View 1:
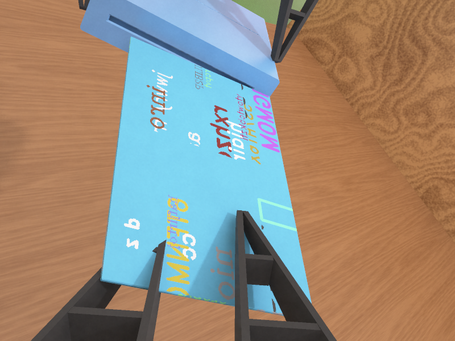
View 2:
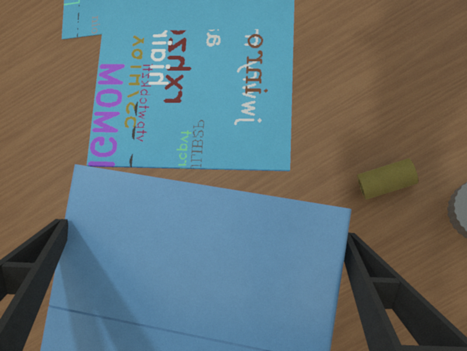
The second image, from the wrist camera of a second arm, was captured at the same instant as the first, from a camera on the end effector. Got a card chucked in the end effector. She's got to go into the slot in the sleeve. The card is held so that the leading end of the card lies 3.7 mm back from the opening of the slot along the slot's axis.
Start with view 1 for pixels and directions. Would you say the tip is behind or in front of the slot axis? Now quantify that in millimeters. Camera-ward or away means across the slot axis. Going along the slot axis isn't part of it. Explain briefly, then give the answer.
View 1: tip at [204, 69], slot at [184, 56]
View 2: tip at [185, 168], slot at [212, 187]
Let g be the gap along the axis, d the offset away from view 1's camera, and s the offset to the right in view 1
s ≈ 7.3 mm
In view 1 it looks 3.4 mm out along the axis: 0.42 g + 0.91 d - 0.05 s = 3.4
In view 2 it looks 3.7 mm out along the axis: 1.0 g - 0.03 d + 0.01 s = 3.7
Solving: g = 3.7 mm, d = 2.4 mm
So: 2.4 mm behind
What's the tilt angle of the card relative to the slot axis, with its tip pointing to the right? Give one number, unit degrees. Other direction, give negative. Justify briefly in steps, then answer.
Tip at [204, 69]
50 mm back along its center line: [211, 179]
If it were straight, that would be at [201, 155]
The difference has a component of 12.4 px to the right
At about 3.75 px/mm, that's 12.4 / 3.75 = 3.3 mm
Its rear end leans asin(3.3 / 50) = 4° that way, so its tip points to the left
So: -4
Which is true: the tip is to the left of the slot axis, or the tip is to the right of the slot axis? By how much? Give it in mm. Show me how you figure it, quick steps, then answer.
Tip at [204, 69], slot at [184, 56]
Gap along the axis ≈ 3.7 mm
Pushed straight in, it lands at [204, 64]
Its miss has a component of 21.0 px to the right
Scale that way ≈ 2.87 px/mm
Offset = 21.0 / 2.87 = 7.3 mm
So: 7.3 mm right
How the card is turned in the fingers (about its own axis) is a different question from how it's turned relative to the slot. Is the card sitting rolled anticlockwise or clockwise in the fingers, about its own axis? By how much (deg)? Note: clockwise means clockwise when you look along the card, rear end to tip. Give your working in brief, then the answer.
Across its tip, its midline runs from [134, 38] to [265, 95]
Square in the fingers, that would run from [129, 67] to [277, 71]
So it's rolled about 26° clockwise
So: 26 degrees clockwise
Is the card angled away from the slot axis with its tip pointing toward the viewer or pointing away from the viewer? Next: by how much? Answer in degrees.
10 degrees toward
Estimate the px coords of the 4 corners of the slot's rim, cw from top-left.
[111, 16], [251, 87], [248, 91], [109, 21]
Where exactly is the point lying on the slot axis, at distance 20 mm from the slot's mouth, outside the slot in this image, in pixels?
[181, 83]
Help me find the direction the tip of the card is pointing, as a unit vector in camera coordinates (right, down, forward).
[-0.07, -0.75, 0.66]
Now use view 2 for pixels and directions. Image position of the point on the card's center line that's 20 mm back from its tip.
[191, 96]
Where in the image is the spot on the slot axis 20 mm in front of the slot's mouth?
[225, 112]
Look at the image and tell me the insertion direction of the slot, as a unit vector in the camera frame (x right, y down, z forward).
[-0.16, 0.98, -0.06]
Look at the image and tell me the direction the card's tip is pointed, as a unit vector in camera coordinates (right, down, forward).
[-0.05, 0.98, -0.21]
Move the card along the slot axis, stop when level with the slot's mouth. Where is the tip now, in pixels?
[183, 182]
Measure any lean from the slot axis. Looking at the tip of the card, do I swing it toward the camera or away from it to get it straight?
Away
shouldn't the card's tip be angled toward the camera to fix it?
no
